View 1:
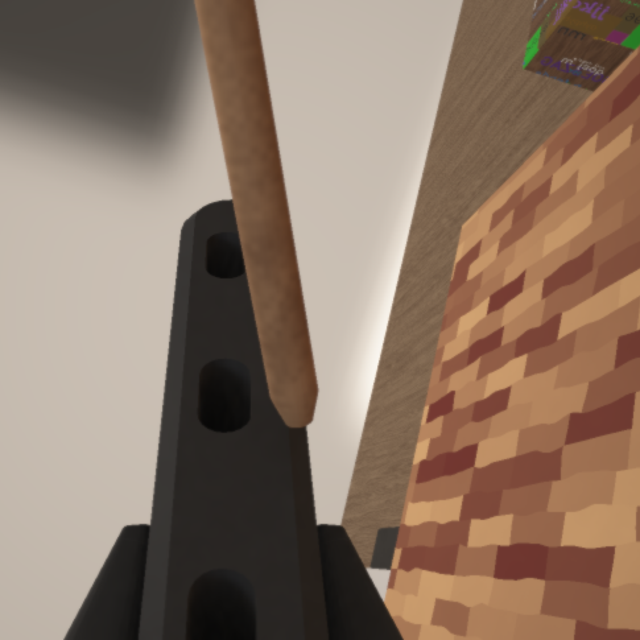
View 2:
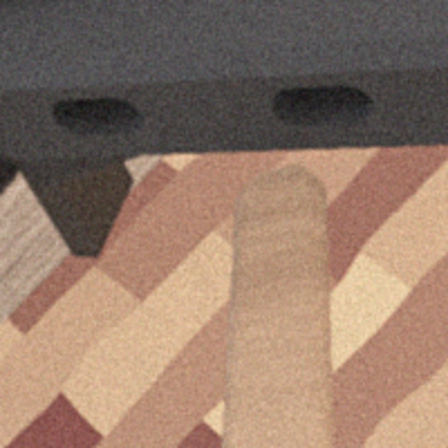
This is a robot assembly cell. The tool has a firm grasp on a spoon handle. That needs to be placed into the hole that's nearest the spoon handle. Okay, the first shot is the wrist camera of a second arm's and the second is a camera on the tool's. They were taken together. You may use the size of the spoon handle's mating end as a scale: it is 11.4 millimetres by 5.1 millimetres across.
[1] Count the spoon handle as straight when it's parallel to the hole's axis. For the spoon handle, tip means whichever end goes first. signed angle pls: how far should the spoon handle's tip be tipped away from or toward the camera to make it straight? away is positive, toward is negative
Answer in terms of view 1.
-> +15°

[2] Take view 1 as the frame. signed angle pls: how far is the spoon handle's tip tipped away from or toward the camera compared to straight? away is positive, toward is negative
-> -15°

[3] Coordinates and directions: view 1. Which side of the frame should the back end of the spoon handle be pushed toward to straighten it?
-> Right

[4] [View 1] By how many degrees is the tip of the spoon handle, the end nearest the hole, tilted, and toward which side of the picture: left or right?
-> 11° to the right

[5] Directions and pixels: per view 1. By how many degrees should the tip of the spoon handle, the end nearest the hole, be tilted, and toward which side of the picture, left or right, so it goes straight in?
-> 11° to the left

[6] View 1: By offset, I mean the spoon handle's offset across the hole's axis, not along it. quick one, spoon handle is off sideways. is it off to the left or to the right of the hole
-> to the right

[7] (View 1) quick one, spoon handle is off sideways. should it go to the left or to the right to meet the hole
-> to the left

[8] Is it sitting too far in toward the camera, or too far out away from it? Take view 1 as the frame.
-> Too far in toward the camera
